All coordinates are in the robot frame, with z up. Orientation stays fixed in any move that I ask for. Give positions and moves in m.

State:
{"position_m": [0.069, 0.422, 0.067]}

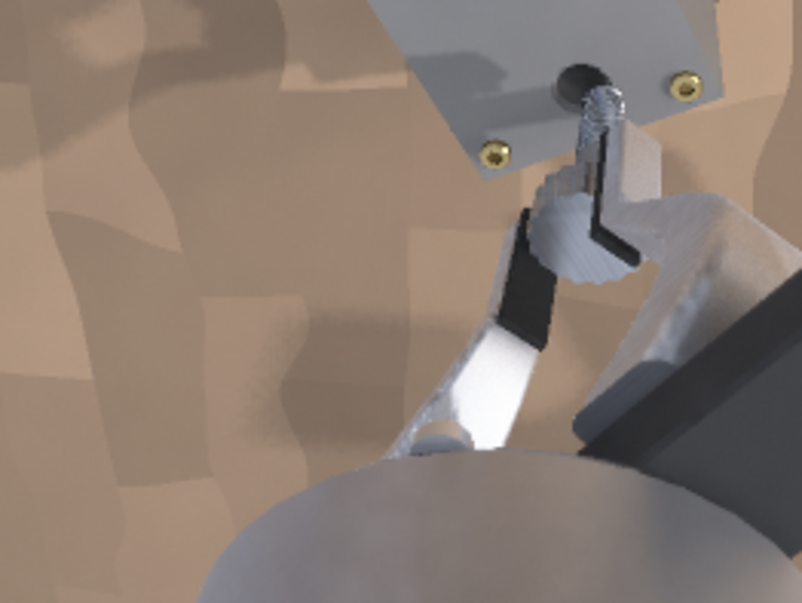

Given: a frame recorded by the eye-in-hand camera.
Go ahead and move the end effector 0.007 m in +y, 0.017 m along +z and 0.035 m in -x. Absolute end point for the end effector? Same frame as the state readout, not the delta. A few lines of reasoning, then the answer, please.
Now at [0.069, 0.422, 0.067]
Move by [-0.035, 0.007, 0.017]
x: 0.069 - 0.035 = 0.034
y: 0.422 + 0.007 = 0.429
z: 0.067 + 0.017 = 0.084
So: [0.034, 0.429, 0.084]

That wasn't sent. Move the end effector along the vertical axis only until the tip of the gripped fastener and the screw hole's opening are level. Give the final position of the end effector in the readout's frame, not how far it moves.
[0.069, 0.422, 0.065]
